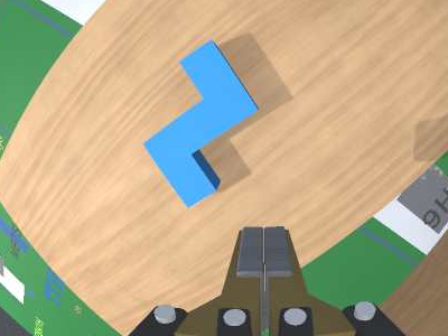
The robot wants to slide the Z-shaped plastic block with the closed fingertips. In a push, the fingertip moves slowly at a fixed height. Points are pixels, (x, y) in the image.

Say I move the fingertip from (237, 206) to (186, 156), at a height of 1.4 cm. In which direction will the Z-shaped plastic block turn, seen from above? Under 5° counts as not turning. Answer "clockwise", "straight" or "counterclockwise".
clockwise
